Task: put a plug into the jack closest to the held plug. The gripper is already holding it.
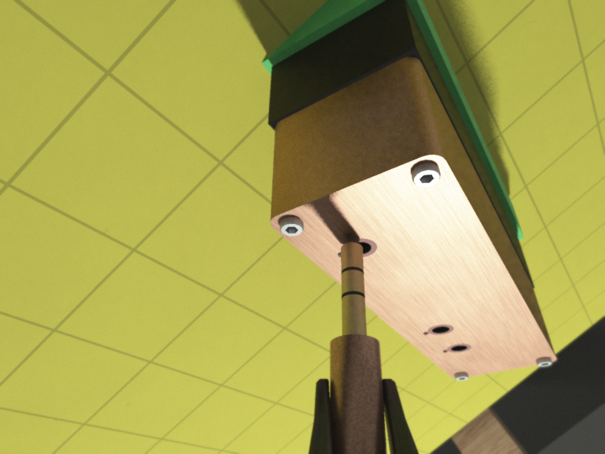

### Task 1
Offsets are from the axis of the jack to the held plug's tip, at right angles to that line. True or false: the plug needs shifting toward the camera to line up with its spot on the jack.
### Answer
False
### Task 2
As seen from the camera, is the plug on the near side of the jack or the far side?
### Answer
near
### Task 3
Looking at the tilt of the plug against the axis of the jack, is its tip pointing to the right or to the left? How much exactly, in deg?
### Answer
Right, 2 degrees
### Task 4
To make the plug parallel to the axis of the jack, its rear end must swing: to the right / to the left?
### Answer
Right
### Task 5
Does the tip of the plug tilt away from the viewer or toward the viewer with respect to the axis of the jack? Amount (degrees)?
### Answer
0 degrees
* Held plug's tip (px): [351, 245]
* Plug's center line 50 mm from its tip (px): [357, 427]
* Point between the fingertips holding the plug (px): [355, 382]
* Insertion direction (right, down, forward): [0.00, -0.81, 0.59]
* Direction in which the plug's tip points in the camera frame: [0.04, -0.81, 0.58]
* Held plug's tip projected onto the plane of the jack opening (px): [351, 242]
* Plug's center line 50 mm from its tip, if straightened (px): [365, 427]
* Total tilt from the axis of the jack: 2 degrees
